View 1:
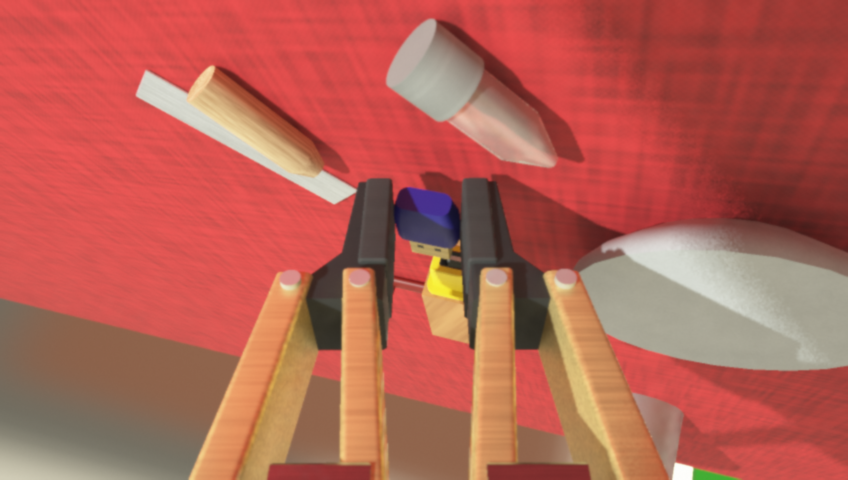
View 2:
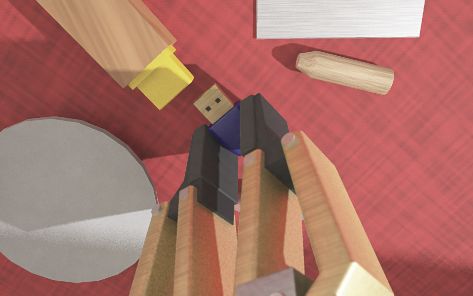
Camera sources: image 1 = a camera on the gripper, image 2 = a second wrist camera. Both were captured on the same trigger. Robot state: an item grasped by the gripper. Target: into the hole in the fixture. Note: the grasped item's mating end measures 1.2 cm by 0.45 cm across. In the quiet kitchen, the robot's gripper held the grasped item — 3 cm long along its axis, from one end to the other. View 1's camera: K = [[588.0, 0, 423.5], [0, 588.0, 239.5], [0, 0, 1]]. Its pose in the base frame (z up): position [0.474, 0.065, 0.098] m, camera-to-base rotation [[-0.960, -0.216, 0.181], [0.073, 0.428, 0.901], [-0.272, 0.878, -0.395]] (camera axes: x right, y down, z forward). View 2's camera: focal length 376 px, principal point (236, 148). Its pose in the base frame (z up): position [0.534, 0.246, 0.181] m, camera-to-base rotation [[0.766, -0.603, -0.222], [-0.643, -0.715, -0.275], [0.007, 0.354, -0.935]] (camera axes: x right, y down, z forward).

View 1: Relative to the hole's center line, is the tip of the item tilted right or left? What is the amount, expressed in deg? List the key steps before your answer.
Tip at (432, 249)
20 mm back along its center line: (426, 219)
If it were straight, that would be at (426, 219)
The difference has a component of 0.0 px left
At about 3.63 px/mm, that's 0.0 / 3.63 = 0.0 mm
Its back end leans asin(0.0 / 20) = 0° that way
Answer: 0°
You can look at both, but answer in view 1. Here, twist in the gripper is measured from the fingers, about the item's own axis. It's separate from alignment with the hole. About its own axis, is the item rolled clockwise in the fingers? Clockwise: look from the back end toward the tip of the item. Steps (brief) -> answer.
Across its tip, its midline runs from (413, 245) to (451, 253)
Square in the fingers, that would run from (413, 250) to (452, 248)
So it's rolled about 15° clockwise
Answer: yes
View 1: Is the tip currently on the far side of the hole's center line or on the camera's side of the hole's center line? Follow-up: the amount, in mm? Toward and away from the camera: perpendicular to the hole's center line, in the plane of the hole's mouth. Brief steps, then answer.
View 1: tip at (432, 249), hole at (461, 261)
View 2: tip at (203, 92), hole at (177, 93)
Let g be the gap along the axis, d the offset away from view 1's camera, and s the offset to the right in view 1
s ≈ -8.4 mm
In view 1 it looks 4.4 mm out along the axis: 0.4 g + 0.91 d + 0.05 s = 4.4
In view 2 it looks 7.0 mm out along the axis: 1.0 g - 0.05 d - 0.04 s = 7.0
Solving: g = 6.8 mm, d = 2.3 mm
Answer: 2.3 mm to the far side
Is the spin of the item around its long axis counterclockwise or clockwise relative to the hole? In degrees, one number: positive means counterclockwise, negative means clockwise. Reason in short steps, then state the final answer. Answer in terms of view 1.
Across its tip, its midline runs from (413, 245) to (451, 253)
Matched to the hole, that would run from (413, 245) to (451, 253)
So it's rolled about 0°
Answer: 0
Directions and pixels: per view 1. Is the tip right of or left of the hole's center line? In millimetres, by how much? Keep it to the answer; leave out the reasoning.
8.4 mm left
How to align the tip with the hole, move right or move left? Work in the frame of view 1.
right
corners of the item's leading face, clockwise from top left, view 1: (415, 239), (453, 247), (449, 260), (411, 252)
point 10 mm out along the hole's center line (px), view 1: (460, 248)
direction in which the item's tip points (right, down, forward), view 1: [0.09, 0.43, 0.90]
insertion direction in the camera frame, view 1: [0.09, 0.43, 0.90]
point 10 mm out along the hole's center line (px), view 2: (194, 111)
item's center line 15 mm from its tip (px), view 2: (228, 119)
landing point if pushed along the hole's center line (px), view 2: (192, 80)
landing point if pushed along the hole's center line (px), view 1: (434, 258)
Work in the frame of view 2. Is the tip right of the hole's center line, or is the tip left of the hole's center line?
right
